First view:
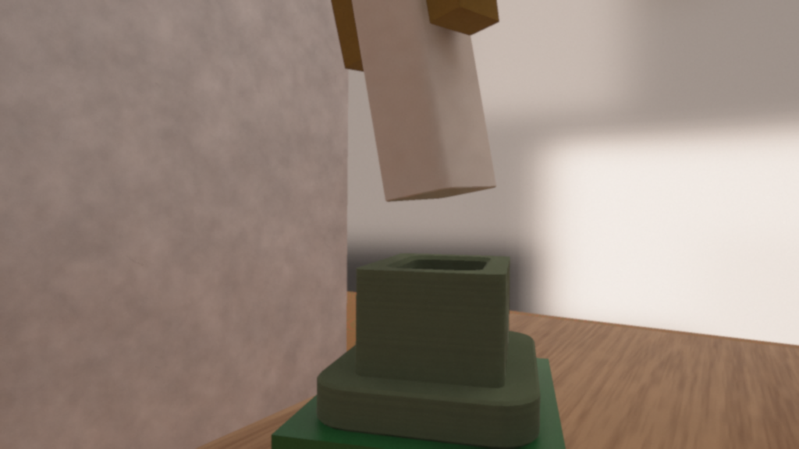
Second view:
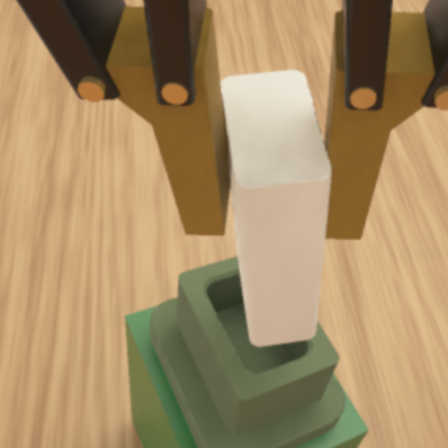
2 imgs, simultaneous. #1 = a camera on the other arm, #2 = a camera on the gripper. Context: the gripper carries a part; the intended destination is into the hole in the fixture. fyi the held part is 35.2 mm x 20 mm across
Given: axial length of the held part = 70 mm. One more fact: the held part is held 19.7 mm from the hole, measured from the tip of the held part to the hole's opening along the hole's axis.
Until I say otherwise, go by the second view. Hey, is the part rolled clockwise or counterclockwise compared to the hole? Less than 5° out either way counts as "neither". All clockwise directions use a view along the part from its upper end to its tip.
clockwise
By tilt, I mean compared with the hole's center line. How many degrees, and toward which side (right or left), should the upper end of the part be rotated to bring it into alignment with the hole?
8° to the right
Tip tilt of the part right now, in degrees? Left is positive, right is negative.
-8°
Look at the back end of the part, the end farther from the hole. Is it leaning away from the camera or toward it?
Toward it
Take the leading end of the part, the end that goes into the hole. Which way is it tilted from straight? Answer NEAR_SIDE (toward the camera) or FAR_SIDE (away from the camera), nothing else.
FAR_SIDE
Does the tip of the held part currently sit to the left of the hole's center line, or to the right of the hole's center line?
right
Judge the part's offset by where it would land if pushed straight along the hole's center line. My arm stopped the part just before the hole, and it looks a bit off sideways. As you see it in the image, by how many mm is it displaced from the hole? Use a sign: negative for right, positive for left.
-4 mm
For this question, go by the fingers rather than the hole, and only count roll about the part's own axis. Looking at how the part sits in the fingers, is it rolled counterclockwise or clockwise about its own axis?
counterclockwise
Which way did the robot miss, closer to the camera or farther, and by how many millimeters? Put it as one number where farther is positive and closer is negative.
-4 mm
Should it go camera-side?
No.
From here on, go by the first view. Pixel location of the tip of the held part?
[444, 194]
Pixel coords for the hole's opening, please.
[443, 261]
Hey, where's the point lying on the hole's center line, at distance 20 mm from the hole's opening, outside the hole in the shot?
[443, 193]
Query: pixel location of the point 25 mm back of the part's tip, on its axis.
[429, 107]
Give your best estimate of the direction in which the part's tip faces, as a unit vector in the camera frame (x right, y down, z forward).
[0.17, 0.99, -0.02]
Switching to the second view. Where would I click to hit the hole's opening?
[256, 316]
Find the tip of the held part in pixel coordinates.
[275, 293]
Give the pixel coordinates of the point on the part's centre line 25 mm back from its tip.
[274, 245]
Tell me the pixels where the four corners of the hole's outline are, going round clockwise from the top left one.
[201, 283], [262, 264], [314, 350], [250, 375]
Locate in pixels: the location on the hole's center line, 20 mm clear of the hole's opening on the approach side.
[265, 280]
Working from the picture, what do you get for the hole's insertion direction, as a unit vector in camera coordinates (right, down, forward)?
[-0.16, 0.64, 0.75]
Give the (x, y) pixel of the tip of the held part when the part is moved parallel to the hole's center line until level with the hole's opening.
[266, 327]
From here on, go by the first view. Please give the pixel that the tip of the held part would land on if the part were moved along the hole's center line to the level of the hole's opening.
[443, 263]
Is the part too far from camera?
No
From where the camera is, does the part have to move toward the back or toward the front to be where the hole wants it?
back
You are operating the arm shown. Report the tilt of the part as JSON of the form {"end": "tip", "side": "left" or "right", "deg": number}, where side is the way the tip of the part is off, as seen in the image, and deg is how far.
{"end": "tip", "side": "right", "deg": 10}
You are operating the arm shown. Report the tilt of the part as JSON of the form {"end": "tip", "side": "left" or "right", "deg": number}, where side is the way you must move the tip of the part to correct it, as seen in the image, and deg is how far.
{"end": "tip", "side": "left", "deg": 10}
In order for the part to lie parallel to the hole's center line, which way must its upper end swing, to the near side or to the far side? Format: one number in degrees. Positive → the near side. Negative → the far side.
1
